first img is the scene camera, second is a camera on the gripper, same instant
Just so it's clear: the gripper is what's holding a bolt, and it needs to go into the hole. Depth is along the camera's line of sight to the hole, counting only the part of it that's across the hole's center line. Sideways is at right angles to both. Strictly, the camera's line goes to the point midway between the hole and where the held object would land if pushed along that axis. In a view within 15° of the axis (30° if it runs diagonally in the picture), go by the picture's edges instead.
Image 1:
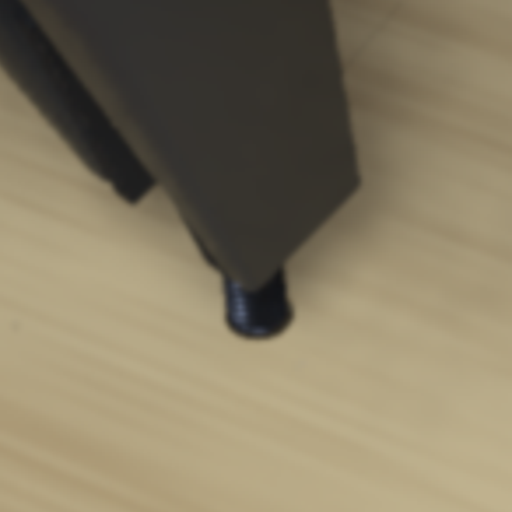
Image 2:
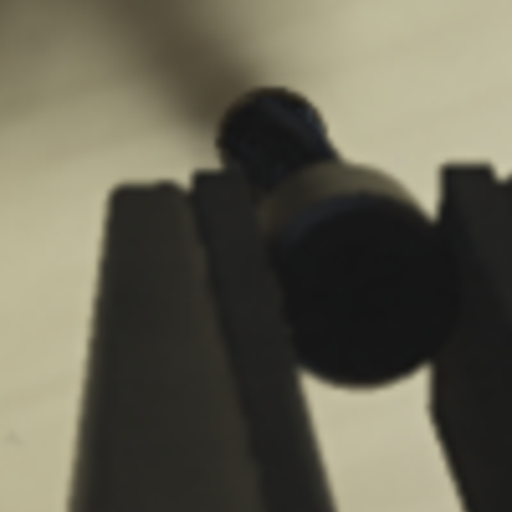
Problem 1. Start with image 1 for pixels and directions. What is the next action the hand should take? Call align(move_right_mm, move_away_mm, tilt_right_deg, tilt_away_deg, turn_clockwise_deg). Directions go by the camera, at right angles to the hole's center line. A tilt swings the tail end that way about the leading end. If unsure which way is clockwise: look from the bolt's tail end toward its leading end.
align(0.1, 0.0, 0, 0, 0)
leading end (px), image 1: x=257, y=312
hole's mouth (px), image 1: x=259, y=314
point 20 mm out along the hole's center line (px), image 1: x=238, y=131
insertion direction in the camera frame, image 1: [0.04, 0.64, 0.77]
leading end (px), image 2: x=270, y=145
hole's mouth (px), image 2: x=272, y=142
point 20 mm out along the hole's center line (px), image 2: x=353, y=276
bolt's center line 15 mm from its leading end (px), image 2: x=330, y=240
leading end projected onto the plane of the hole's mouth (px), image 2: x=270, y=144
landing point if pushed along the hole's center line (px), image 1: x=257, y=314
